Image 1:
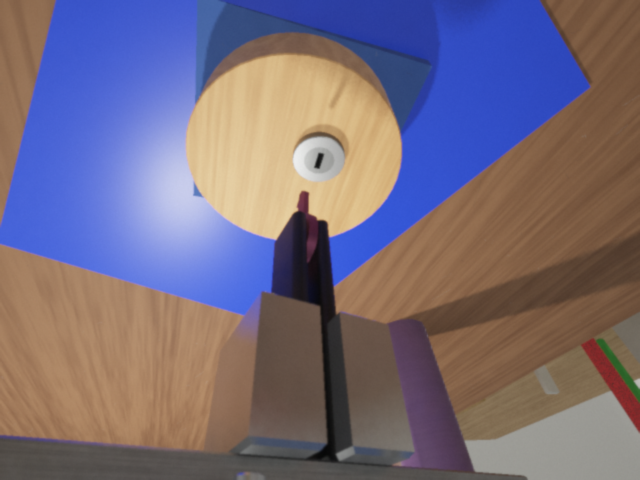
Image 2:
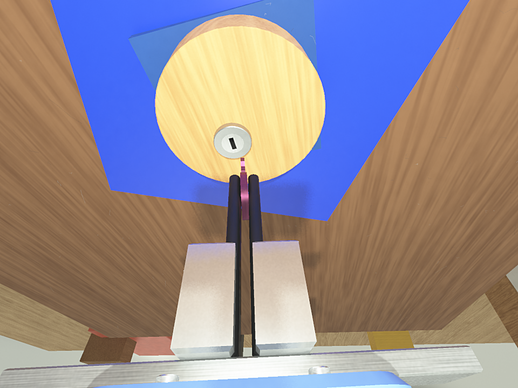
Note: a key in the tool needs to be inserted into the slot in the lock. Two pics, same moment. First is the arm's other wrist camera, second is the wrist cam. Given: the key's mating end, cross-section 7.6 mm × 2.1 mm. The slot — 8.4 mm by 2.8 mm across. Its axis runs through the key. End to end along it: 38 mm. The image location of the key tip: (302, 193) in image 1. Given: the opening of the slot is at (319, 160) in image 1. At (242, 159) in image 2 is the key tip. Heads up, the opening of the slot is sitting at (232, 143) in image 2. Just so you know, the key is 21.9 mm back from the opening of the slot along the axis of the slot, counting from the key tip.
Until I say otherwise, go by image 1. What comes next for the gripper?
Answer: Roll the key 13° counterclockwise, as seen from its back end. Move the key 7.2 mm right and 1.0 mm toward the camera. Then guide it straight in.
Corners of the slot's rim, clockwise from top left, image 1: (318, 152), (324, 153), (319, 169), (313, 167)
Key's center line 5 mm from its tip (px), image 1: (302, 201)
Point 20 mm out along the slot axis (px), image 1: (320, 188)
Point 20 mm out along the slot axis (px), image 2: (232, 163)
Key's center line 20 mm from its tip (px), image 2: (243, 184)
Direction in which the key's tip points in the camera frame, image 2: [-0.08, -0.70, 0.71]
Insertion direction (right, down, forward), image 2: [-0.06, -0.71, 0.70]
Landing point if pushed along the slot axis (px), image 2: (241, 137)
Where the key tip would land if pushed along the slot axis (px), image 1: (303, 163)
